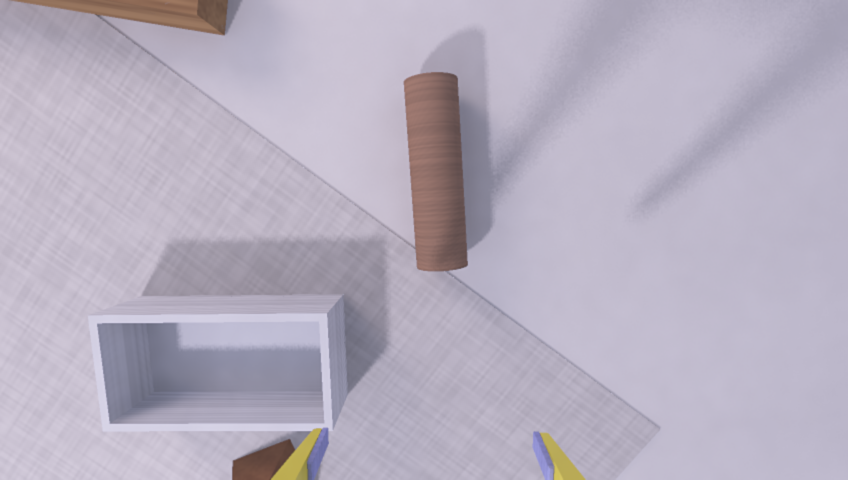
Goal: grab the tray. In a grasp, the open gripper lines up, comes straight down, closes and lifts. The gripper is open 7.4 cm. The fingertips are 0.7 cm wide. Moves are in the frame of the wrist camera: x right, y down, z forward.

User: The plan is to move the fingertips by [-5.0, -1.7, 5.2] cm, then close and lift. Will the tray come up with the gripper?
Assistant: Yes

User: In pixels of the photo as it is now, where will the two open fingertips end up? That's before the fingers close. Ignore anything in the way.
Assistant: [254, 347] and [401, 349]
